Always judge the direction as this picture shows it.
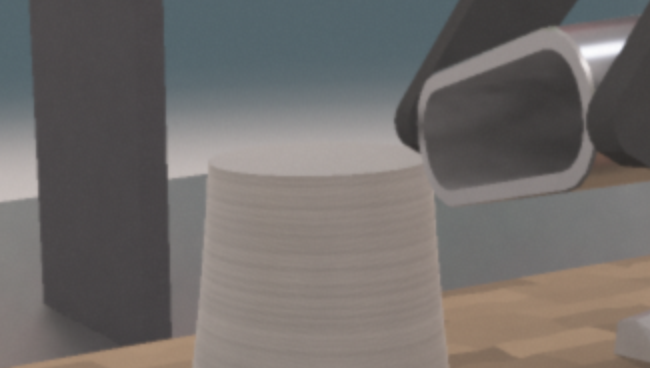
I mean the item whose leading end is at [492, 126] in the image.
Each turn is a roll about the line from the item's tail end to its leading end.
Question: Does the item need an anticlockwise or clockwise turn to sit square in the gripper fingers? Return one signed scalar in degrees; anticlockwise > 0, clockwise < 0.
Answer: -7
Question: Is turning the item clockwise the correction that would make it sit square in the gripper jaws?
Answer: Yes
